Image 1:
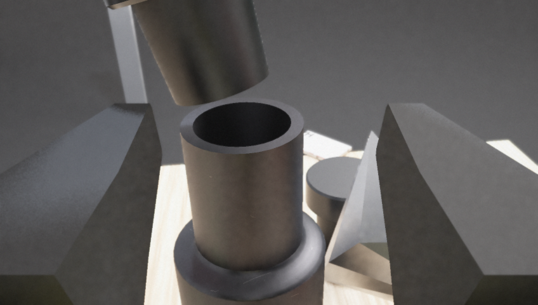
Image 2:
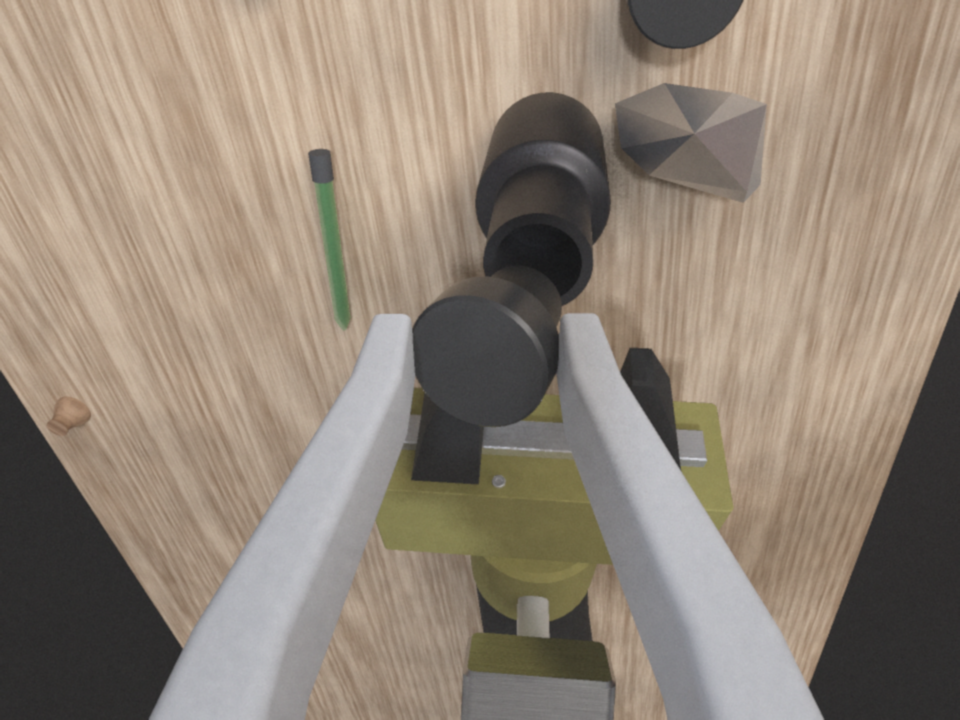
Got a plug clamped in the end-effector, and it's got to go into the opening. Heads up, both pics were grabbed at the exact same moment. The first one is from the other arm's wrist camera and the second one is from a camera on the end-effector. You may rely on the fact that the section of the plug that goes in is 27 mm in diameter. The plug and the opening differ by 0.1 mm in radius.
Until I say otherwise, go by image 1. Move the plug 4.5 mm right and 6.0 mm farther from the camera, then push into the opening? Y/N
No. Tilt the plug's tail end 14° right and 8° closer to the camera, pivoting on its leading end. Then make that move, and slide it straight in.
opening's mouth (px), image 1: (242, 122)
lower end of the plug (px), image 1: (222, 85)
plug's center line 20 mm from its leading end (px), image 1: (194, 5)
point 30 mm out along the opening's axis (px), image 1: (235, 12)
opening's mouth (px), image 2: (537, 264)
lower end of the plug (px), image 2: (521, 304)
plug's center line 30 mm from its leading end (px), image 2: (487, 349)
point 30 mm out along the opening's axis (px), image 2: (533, 317)
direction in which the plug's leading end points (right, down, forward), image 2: [0.35, -0.47, 0.81]
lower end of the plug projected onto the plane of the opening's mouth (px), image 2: (524, 281)
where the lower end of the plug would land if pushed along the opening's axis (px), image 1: (226, 133)
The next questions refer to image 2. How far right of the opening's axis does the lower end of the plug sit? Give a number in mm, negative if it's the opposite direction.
-3.7
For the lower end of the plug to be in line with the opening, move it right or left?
right
